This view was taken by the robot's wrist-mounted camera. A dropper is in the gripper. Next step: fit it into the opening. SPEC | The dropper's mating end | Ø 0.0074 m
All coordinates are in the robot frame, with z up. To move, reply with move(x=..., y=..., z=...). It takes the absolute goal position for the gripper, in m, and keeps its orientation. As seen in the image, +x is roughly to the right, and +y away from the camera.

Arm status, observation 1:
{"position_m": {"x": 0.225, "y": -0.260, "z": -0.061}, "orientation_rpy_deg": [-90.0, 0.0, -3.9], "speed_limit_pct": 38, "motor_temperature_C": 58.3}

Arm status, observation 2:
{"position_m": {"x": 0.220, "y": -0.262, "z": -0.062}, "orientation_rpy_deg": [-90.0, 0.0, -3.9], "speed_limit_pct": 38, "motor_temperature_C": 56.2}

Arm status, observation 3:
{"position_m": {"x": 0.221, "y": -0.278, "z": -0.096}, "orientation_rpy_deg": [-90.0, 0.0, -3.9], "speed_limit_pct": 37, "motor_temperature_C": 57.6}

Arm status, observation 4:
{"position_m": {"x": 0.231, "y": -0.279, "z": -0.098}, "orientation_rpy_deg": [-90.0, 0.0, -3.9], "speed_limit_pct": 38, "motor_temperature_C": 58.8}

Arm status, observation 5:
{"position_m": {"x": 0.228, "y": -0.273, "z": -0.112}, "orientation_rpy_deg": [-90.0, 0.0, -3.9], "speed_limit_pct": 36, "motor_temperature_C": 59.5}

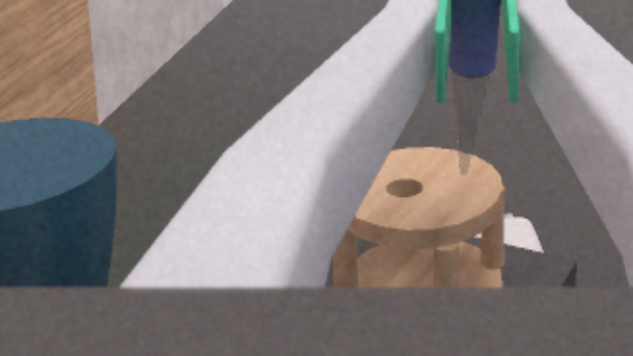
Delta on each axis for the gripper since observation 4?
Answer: {"x": -0.003, "y": 0.006, "z": -0.014}
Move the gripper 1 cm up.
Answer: move(x=0.228, y=-0.273, z=-0.102)
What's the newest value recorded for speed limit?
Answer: 36%
